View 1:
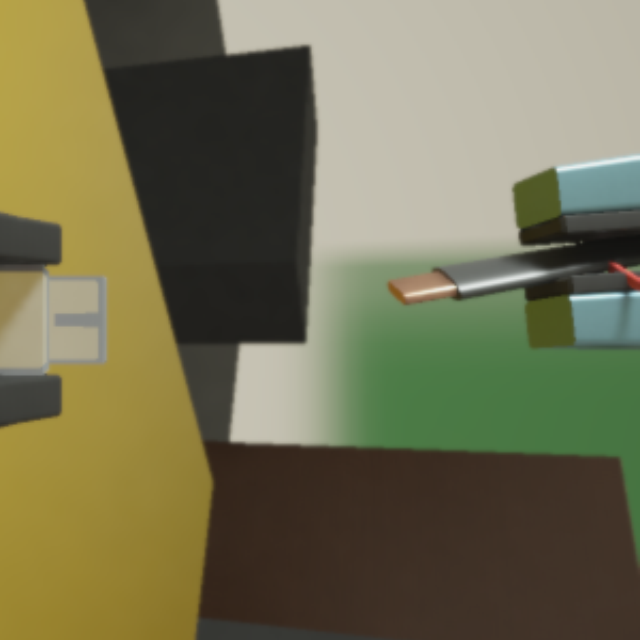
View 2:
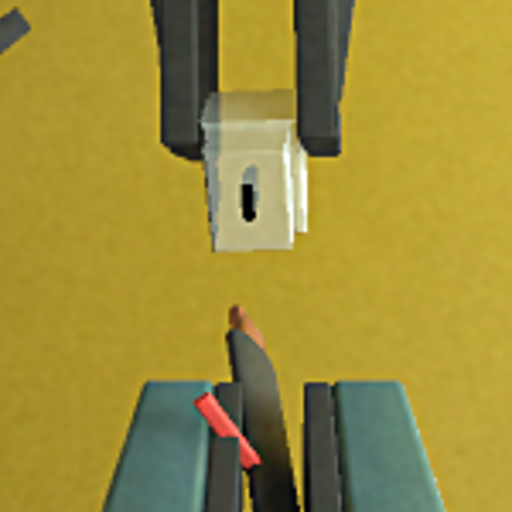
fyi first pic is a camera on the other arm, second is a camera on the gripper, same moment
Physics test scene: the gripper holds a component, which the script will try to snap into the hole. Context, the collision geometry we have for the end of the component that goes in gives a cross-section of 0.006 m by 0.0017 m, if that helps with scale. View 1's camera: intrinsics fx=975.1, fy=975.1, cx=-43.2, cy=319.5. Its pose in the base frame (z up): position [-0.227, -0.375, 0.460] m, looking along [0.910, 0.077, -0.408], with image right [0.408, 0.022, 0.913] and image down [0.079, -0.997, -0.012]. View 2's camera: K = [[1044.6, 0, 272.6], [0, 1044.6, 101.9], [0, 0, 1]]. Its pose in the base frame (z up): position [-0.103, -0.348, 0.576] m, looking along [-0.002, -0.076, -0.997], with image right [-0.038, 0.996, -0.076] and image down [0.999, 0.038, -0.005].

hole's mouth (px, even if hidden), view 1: (102, 319)
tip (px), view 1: (396, 292)
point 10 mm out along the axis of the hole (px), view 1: (171, 319)
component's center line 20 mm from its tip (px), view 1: (542, 266)
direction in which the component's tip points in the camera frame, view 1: [-0.98, 0.18, 0.06]
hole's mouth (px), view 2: (247, 203)
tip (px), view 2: (245, 324)
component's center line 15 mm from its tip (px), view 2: (259, 407)
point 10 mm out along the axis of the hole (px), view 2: (241, 233)
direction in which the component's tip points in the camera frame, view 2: [-0.11, -0.34, 0.93]
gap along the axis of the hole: 40.4 mm
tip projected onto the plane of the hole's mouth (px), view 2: (271, 176)
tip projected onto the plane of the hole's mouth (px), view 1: (104, 293)

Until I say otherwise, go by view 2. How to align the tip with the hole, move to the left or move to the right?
left

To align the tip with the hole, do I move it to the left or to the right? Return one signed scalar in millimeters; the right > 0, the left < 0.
-2.7

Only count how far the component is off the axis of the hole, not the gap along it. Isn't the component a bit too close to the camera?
Yes

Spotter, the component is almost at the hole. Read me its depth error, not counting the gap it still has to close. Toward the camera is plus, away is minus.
+5.0 mm

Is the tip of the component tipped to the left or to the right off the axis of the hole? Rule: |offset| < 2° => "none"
left

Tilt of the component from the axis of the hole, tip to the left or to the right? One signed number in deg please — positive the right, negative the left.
-10

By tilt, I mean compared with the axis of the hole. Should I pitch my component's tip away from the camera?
No.

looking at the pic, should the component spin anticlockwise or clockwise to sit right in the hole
clockwise

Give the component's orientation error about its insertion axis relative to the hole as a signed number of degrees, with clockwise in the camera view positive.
-27°

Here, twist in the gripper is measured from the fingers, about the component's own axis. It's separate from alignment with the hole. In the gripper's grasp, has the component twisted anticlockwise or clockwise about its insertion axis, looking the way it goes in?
Anticlockwise

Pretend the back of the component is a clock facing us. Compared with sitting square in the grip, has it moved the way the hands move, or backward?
It has moved backward, 31°.
